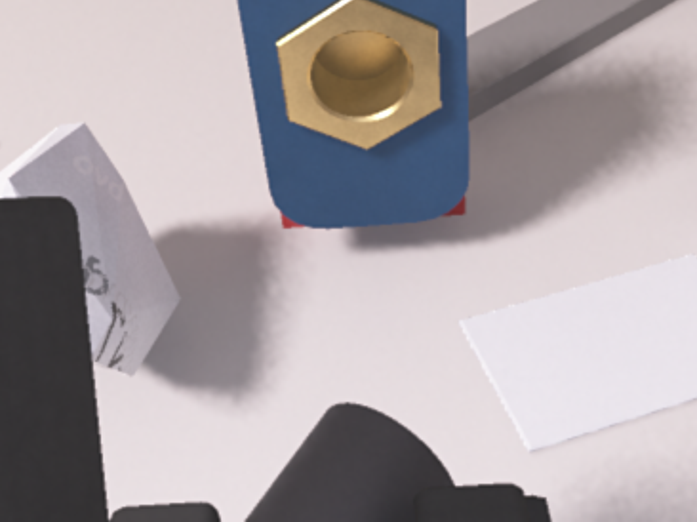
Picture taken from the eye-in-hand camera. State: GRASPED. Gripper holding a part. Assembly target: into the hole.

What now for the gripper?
Swing the part's tail end 34° to the right, pivoting on its leading end. Then slide it straight in.
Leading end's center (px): [387, 463]
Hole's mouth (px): [360, 77]
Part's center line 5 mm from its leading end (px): [363, 500]
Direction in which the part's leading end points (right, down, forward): [0.56, -0.47, 0.68]
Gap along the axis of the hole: 82 mm
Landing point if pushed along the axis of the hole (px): [361, 77]
